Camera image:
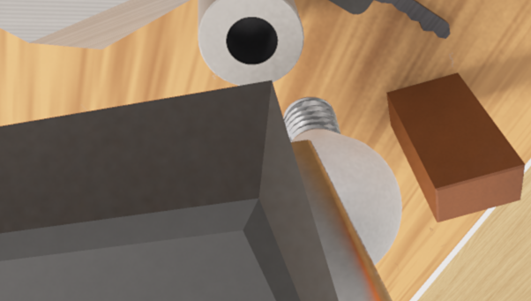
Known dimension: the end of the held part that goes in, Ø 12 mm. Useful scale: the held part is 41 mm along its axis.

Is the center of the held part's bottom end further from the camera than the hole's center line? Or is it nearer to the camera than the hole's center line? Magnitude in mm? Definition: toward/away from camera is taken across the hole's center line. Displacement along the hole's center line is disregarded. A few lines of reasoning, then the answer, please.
Leading end at (308, 117), hole at (252, 41)
Gap along the axis ≈ 29.2 mm
Pushed straight in, it lands at (291, 53)
Its miss has a component of 20.1 px further from the camera
Scale that way ≈ 3.53 px/mm
Offset = 20.1 / 3.53 = 5.7 mm
Answer: 5.7 mm further

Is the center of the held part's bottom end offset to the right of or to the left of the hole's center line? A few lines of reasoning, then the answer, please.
Leading end at (308, 117), hole at (252, 41)
Gap along the axis ≈ 29.2 mm
Pushed straight in, it lands at (291, 53)
Its miss has a component of 35.2 px to the right
Scale that way ≈ 3.84 px/mm
Offset = 35.2 / 3.84 = 9.2 mm
Answer: Right
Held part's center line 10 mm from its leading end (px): (314, 146)
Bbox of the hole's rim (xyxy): [226, 16, 277, 64]
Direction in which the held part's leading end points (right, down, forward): [-0.13, -0.70, 0.70]
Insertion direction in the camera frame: [-0.17, -0.68, 0.71]
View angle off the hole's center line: 27°
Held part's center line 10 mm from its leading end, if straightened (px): (316, 145)
